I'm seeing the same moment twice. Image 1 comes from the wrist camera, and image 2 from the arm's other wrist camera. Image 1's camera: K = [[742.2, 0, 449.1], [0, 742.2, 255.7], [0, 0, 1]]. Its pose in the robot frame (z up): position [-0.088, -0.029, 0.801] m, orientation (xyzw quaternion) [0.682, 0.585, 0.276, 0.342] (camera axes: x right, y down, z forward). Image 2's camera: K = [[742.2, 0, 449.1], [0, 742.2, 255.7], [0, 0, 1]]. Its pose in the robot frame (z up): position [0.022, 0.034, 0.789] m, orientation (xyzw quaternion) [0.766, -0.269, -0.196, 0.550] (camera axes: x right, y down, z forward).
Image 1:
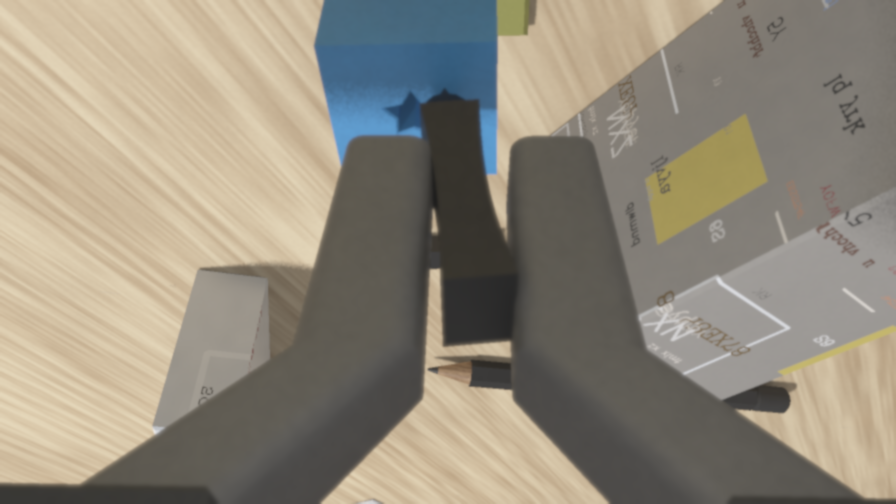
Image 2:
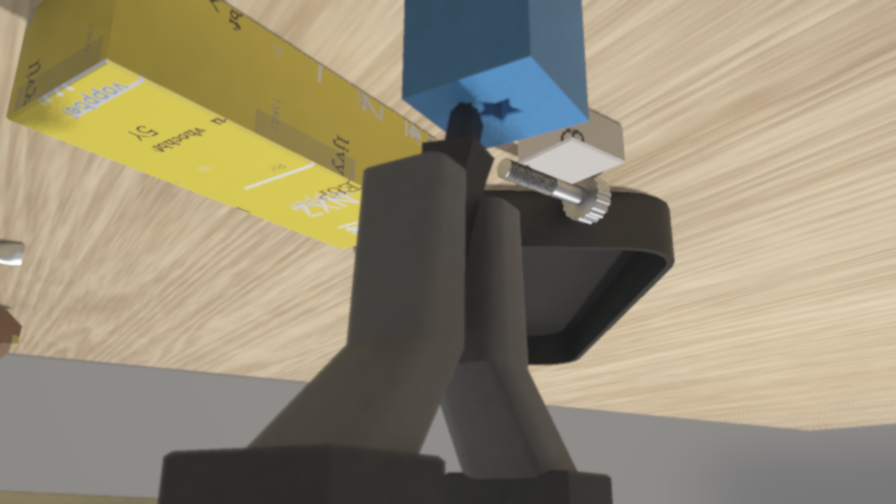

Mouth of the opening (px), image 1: (413, 115)
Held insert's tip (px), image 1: (444, 98)
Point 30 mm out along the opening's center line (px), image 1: (395, 336)
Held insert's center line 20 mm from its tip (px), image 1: (463, 213)
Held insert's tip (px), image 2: (467, 106)
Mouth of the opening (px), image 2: (497, 110)
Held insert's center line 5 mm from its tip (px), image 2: (461, 137)
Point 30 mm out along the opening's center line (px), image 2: (501, 313)
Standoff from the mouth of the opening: 0.4 mm
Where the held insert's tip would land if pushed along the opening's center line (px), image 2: (467, 104)
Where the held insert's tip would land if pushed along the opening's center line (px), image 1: (444, 96)

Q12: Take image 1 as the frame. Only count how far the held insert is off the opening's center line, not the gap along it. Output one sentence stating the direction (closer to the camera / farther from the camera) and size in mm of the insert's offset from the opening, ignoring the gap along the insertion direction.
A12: The insert is 3.2 mm closer to the camera.

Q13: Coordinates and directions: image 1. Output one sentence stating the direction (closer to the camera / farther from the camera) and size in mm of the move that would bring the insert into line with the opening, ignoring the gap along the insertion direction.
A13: Move it 3.2 mm farther from the camera.

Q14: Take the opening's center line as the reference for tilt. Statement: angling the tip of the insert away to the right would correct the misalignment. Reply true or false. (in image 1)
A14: true

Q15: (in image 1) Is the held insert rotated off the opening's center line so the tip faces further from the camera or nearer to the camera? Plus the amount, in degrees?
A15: 8.6° further

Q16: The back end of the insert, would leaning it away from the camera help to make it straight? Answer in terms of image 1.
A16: Yes
